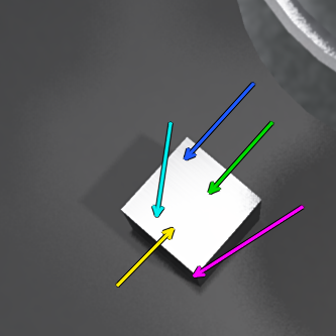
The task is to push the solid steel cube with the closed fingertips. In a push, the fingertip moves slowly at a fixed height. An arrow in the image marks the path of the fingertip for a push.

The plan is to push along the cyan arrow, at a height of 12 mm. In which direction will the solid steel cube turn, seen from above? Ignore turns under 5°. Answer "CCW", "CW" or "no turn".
CCW
